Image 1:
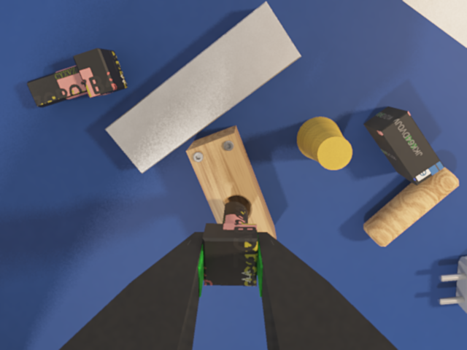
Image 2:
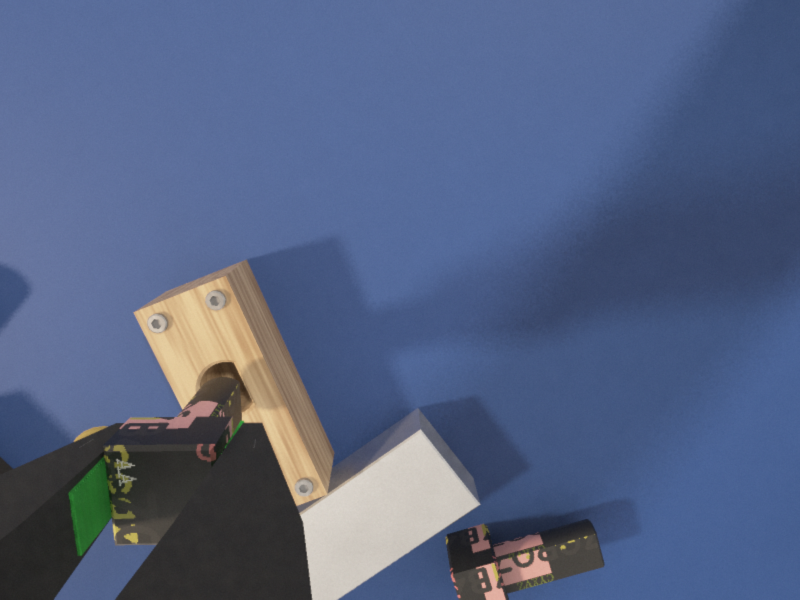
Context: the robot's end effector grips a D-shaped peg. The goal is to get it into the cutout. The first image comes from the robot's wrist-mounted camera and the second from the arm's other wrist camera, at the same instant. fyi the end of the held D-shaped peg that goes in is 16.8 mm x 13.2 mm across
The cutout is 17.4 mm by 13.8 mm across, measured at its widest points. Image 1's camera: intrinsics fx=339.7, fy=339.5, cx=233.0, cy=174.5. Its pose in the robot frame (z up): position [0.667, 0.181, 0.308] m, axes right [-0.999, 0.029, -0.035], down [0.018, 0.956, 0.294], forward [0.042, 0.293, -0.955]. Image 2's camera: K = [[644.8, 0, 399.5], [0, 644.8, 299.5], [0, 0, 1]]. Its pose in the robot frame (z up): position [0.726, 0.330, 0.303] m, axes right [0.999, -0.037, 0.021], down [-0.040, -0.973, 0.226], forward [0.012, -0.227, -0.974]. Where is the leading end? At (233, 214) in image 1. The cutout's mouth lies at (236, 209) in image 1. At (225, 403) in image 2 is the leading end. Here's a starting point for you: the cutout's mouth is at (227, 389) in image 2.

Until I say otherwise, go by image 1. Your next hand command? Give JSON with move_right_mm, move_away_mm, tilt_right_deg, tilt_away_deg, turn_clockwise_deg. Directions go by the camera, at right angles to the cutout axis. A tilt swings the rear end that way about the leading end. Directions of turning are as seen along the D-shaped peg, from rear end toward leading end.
{"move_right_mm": 1.5, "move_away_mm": 0.5, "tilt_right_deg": 0, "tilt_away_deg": 0, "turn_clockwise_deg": -21}
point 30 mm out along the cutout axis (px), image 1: (234, 231)
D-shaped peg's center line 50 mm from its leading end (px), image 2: (166, 492)
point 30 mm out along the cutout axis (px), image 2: (199, 431)
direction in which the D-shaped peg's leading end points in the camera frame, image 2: [-0.01, -0.23, 0.97]
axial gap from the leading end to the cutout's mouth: 9.3 mm
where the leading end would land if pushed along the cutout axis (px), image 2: (232, 391)
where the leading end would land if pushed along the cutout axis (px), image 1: (233, 208)
